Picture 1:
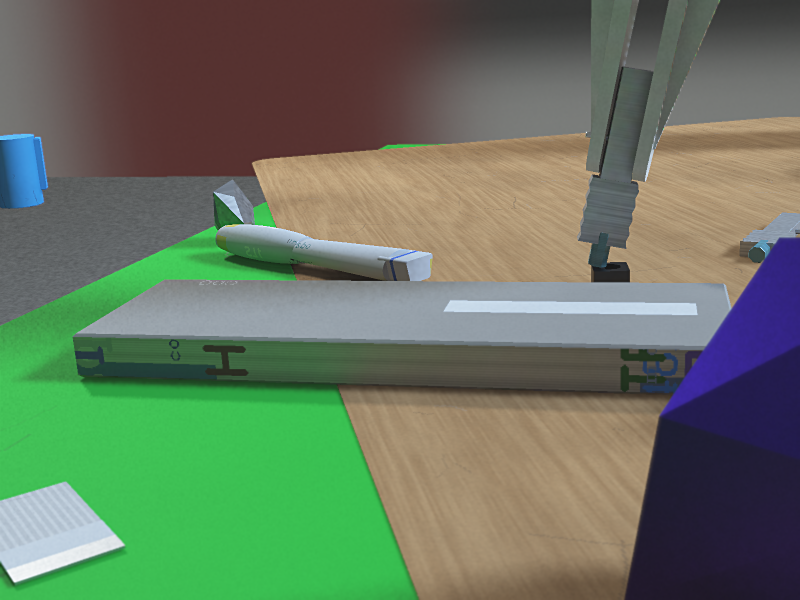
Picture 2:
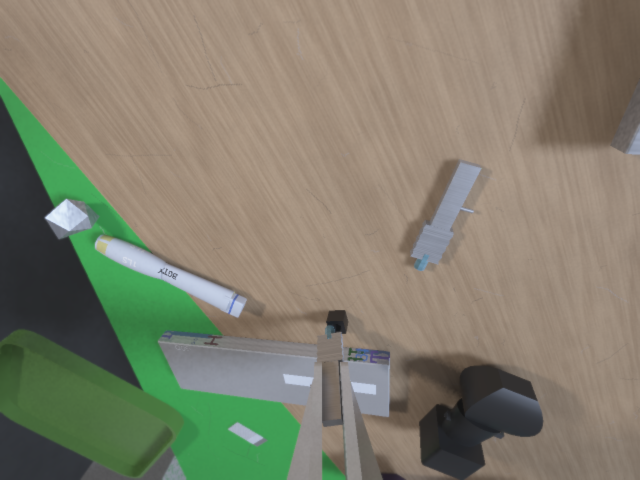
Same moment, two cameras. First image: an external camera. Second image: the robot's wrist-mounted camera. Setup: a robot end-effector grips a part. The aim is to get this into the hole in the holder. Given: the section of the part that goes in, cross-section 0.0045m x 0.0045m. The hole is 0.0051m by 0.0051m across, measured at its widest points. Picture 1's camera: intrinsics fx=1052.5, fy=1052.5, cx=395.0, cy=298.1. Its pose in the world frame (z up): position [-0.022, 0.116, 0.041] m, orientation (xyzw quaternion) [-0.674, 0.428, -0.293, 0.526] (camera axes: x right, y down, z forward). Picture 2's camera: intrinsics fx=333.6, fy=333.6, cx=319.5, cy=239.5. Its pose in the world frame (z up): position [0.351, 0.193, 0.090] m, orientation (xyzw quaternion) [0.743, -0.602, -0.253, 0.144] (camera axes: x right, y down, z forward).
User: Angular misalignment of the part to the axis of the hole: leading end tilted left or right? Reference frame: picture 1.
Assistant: Left
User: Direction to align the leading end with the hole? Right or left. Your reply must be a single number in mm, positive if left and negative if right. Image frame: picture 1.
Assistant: -3
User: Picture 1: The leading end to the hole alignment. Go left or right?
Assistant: Right
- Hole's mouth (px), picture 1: (610,266)
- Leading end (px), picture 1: (596,264)
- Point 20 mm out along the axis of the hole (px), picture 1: (610,187)
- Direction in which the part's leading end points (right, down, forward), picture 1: [-0.15, 0.94, 0.30]
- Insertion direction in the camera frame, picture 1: [0.06, 0.96, 0.27]
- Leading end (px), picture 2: (329,328)
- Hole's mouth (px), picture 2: (336,327)
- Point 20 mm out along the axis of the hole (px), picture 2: (329,360)
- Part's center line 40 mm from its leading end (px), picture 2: (331,402)
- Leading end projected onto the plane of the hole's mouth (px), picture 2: (329,327)
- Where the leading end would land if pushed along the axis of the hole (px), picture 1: (596,267)
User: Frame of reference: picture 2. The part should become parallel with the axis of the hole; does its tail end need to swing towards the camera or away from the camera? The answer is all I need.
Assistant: Away
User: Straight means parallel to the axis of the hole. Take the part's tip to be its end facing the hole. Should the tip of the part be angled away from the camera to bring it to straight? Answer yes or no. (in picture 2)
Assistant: no
